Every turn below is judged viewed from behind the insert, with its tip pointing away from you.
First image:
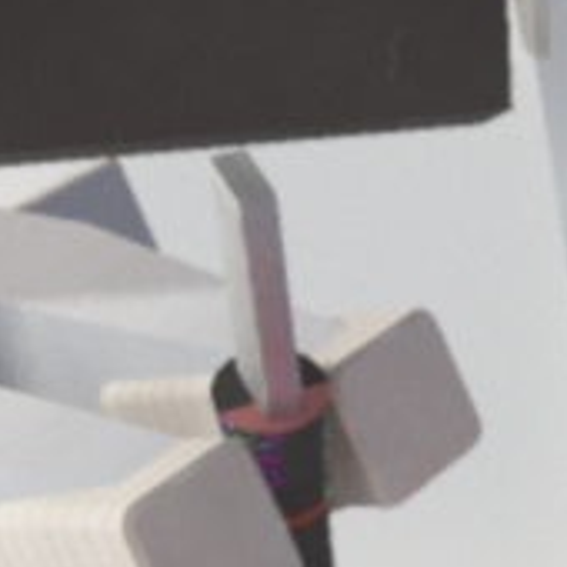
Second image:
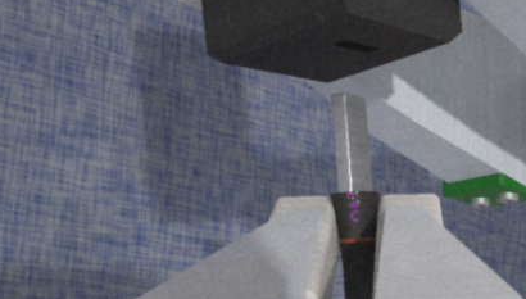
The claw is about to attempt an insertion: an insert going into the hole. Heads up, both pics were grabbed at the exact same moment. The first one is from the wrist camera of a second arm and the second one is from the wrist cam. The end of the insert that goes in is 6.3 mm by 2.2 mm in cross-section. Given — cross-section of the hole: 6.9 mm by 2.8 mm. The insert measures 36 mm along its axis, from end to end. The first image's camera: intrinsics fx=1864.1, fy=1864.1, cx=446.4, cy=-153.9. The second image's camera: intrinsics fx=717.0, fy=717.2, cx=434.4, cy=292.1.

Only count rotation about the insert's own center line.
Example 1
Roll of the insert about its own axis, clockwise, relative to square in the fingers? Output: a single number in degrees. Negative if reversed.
-24
